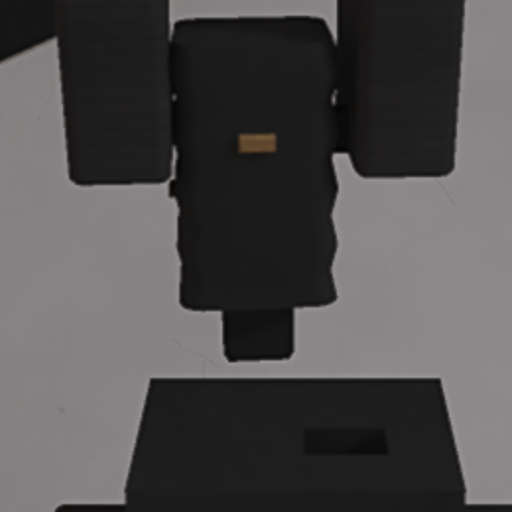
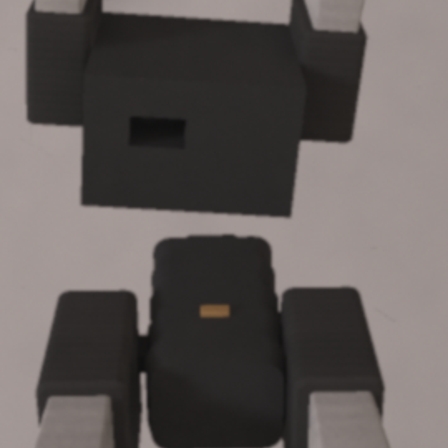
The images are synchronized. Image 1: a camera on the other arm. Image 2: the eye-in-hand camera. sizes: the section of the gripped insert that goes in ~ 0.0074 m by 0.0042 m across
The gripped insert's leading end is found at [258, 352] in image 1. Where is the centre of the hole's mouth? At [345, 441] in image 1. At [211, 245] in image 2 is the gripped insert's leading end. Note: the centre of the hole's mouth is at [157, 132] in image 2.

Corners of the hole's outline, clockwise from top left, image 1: [304, 428], [385, 428], [388, 454], [304, 454]
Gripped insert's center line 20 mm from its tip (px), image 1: [254, 176]
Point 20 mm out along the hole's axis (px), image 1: [350, 243]
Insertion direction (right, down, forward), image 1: [0.00, 0.90, 0.43]
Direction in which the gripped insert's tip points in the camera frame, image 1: [0.00, 0.90, 0.43]
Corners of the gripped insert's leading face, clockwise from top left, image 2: [189, 234], [233, 234], [233, 255], [189, 256]
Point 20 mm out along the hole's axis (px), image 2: [150, 203]
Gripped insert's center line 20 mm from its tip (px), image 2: [214, 329]
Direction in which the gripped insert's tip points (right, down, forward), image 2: [-0.02, -0.36, 0.93]
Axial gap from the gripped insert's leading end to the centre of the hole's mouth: 0 mm
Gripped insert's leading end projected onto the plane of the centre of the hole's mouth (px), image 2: [211, 244]
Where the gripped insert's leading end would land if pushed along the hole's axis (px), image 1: [258, 354]
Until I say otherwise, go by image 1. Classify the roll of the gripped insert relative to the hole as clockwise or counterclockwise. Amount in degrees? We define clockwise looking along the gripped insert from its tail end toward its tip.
Counterclockwise, 4.8°
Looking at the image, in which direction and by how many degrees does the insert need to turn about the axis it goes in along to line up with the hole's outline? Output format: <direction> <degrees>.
clockwise 4.8
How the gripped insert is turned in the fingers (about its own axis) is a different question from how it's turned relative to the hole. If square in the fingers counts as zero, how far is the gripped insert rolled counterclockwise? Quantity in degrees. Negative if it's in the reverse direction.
0.0
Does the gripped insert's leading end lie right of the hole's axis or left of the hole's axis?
Left
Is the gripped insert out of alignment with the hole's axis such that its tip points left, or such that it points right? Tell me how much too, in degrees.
Right, 0.2°
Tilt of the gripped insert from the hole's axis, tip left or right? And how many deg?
Right, 0.2°
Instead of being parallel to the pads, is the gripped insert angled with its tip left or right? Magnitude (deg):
Right, 0.4°
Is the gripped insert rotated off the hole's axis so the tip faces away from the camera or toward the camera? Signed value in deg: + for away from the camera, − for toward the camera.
0.2
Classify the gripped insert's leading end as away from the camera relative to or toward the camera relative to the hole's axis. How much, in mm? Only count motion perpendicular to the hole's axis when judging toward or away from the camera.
Away, 17 mm
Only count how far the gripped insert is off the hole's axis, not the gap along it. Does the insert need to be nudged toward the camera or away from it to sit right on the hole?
Toward it
